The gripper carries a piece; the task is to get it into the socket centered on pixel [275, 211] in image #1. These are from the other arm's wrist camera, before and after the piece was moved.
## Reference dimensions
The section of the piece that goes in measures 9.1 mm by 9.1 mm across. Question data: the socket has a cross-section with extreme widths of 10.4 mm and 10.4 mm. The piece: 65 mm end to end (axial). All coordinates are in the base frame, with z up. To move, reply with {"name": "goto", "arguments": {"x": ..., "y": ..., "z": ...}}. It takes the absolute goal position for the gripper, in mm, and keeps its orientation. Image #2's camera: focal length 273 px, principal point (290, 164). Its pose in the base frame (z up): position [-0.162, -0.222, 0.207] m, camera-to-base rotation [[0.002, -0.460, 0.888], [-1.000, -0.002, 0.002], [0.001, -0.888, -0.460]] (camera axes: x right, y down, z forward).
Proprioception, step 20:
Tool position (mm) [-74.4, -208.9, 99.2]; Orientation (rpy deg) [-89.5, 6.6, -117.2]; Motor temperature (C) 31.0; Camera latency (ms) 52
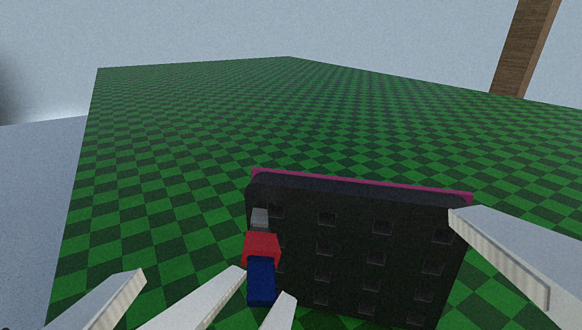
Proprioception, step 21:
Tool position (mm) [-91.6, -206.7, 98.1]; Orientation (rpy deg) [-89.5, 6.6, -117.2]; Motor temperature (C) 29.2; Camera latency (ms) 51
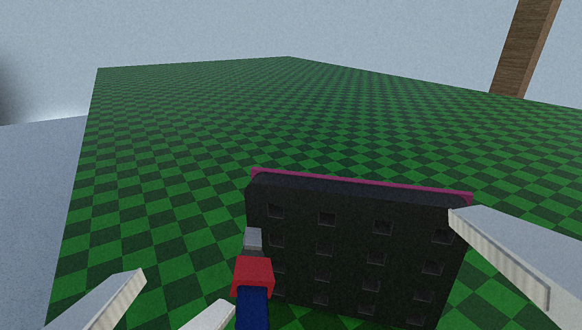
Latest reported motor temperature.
29.2 C
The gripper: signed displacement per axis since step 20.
[-17.2, 2.2, -1.1]
